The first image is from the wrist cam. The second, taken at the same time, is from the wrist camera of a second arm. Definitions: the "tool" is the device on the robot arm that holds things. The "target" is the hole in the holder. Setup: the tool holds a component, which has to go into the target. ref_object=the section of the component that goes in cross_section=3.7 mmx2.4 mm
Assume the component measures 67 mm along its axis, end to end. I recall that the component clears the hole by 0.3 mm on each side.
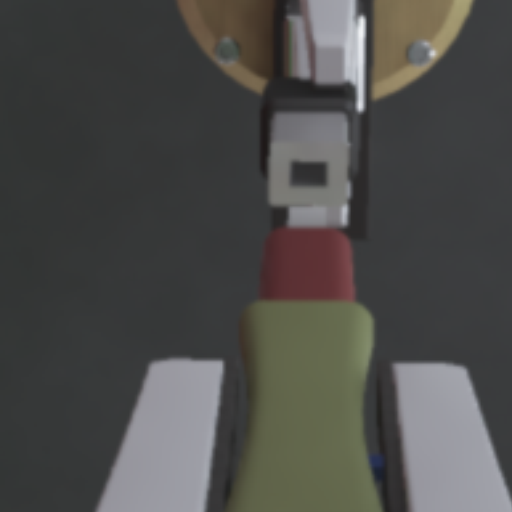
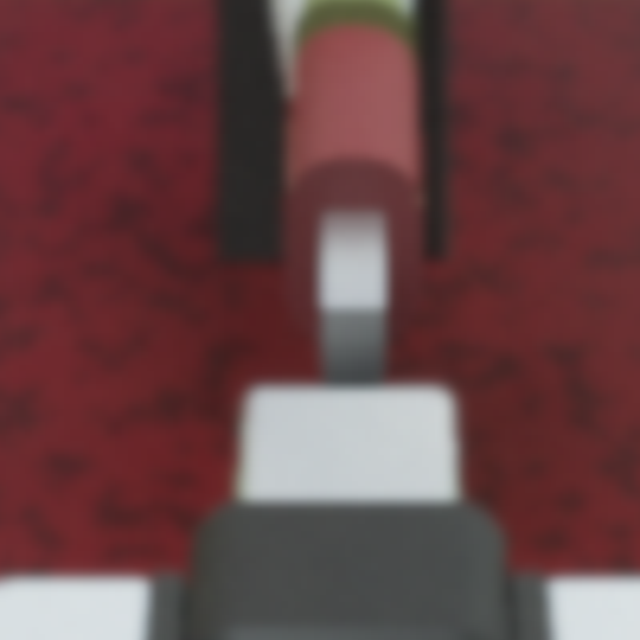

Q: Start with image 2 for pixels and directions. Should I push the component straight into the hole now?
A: Yes. It's lined up and straight, so push it straight in.

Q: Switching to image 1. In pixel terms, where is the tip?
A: (307, 217)

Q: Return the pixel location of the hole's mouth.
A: (308, 174)

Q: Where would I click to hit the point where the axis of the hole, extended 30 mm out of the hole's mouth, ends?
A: (307, 269)

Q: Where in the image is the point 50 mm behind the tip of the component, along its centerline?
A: (304, 435)

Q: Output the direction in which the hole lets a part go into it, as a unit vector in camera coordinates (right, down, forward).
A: [0.02, -0.20, 0.98]

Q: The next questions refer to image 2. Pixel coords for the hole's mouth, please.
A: (348, 504)

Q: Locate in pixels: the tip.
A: (353, 349)

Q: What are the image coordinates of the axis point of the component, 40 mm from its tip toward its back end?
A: (353, 52)

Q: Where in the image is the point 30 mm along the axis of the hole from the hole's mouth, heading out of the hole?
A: (348, 226)

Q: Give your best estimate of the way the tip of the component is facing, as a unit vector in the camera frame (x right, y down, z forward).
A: [0.00, 0.21, -0.98]

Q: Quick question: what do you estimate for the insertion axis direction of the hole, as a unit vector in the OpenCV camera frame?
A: [0.00, 0.21, -0.98]

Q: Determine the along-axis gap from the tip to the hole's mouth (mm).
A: 15.7 mm

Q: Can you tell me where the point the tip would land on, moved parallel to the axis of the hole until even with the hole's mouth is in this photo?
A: (354, 506)

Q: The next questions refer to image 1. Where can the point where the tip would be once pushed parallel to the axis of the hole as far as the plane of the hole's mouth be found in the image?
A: (308, 172)
